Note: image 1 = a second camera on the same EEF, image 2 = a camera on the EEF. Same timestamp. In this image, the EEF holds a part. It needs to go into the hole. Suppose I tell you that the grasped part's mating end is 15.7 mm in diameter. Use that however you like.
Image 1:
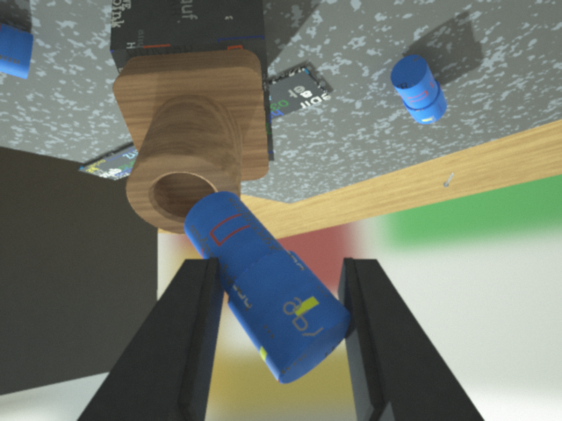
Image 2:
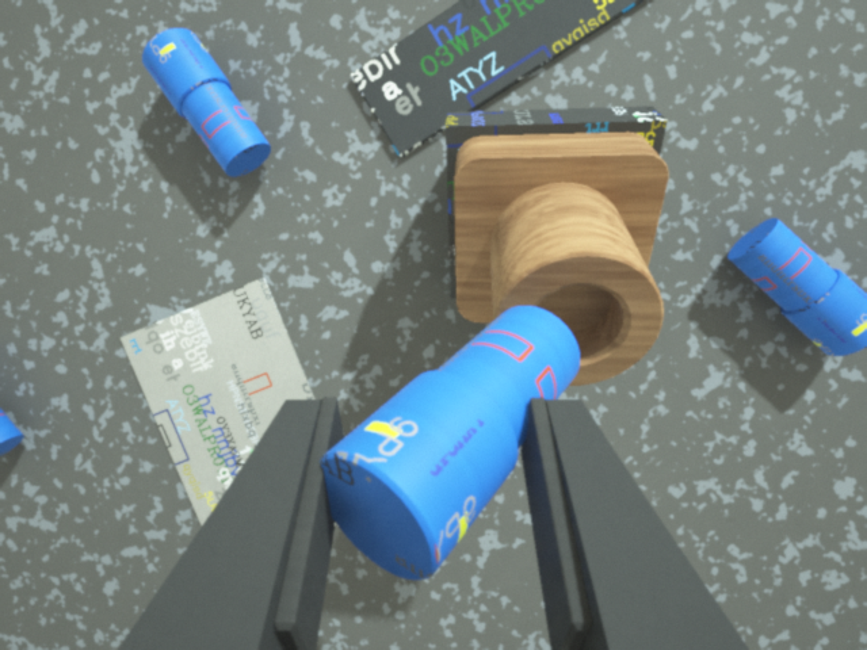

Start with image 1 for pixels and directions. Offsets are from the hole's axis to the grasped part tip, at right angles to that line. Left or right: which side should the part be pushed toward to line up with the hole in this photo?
left
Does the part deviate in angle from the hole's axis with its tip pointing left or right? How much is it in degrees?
Left, 32°
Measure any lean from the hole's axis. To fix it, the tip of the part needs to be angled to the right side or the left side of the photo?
It needs to be angled to the right side.
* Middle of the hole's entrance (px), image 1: [184, 199]
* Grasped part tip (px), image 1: [214, 217]
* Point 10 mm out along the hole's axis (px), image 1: [179, 227]
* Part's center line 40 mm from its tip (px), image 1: [317, 350]
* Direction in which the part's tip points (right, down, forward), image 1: [-0.59, -0.60, 0.54]
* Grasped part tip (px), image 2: [534, 348]
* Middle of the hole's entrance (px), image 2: [577, 327]
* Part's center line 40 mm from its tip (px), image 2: [373, 517]
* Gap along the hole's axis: 6.8 mm
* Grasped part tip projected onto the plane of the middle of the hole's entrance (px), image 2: [530, 324]
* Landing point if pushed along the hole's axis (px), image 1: [216, 198]
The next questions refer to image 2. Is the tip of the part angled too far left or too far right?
Too far right
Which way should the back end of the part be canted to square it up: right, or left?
It should be canted right.
